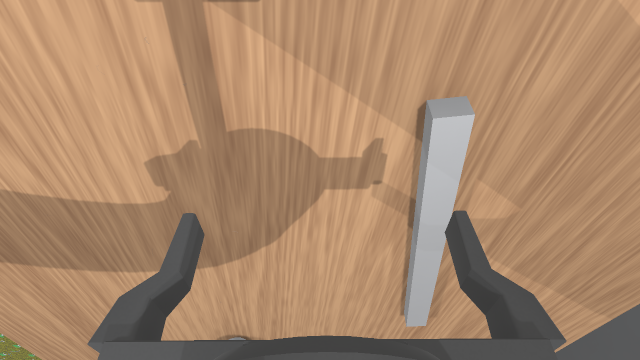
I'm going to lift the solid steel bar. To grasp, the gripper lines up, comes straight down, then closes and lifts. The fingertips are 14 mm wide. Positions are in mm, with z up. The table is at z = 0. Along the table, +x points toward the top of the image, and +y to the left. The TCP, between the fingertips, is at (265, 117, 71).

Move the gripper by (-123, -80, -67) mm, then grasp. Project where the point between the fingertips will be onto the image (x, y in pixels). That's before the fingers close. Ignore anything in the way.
(429, 245)

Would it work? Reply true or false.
true

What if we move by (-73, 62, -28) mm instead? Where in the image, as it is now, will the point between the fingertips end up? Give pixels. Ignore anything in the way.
(213, 257)

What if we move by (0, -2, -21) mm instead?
(329, 181)

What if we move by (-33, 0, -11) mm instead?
(323, 247)

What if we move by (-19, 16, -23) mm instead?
(288, 206)

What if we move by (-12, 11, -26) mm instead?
(297, 191)

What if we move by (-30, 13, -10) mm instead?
(294, 245)

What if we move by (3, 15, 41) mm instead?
(274, 332)

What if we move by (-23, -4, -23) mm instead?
(331, 211)
